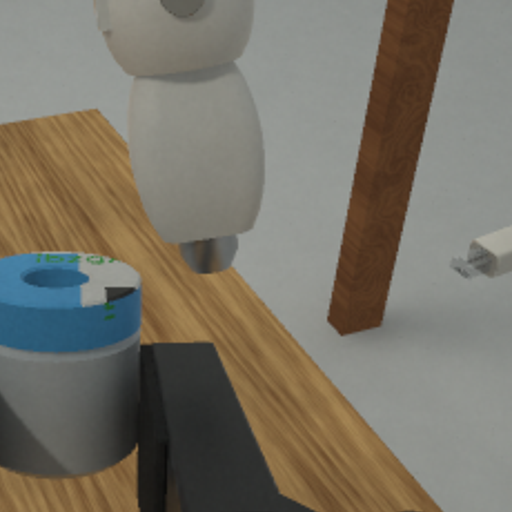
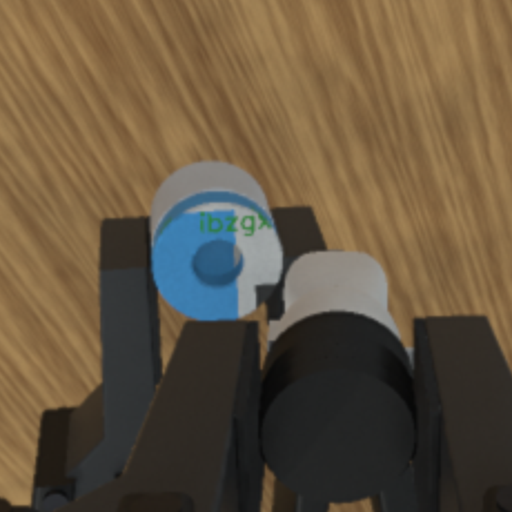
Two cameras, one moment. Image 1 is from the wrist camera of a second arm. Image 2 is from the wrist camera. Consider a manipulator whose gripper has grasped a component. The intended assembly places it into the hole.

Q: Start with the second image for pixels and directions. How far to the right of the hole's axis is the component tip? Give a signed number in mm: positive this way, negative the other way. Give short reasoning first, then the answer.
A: Tip at (335, 264), hole at (218, 264)
Gap along the axis ≈ 1.4 mm
Pushed straight in, it lands at (334, 260)
Its miss has a component of 111.6 px to the right
Scale that way ≈ 5.84 px/mm
Offset = 111.6 / 5.84 = 19.1 mm
Answer: 19.1

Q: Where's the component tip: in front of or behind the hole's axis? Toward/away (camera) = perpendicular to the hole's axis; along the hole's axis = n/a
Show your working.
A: The second image: tip at (335, 264), hole at (218, 264)
The first image: tip at (211, 267), hole at (56, 276)
Let g be the gap along the axis, d the offset away from the second image's camera, and s the offset to the right in the second image
s ≈ 19.1 mm
In the second image it looks 3.6 mm out along the axis: 0.4 g + 0.91 d - 0.11 s = 3.6
In the first image it looks 1.0 mm out along the axis: 0.95 g - 0.31 d + 0.08 s = 1.0
Solving: g = 1.3 mm, d = 5.7 mm
Answer: Behind

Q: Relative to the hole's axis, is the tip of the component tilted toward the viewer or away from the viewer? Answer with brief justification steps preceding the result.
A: If it were straight, the component would be seen about 25° from end-on
It's seen about 22° from end-on
Its back end leans 25 - 22 = 3° toward the viewer, so its tip points away from the viewer
Answer: Away
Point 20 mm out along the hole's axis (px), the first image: (55, 123)
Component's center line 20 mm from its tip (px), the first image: (190, 114)
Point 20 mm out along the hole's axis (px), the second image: (227, 315)
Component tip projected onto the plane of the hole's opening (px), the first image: (210, 277)
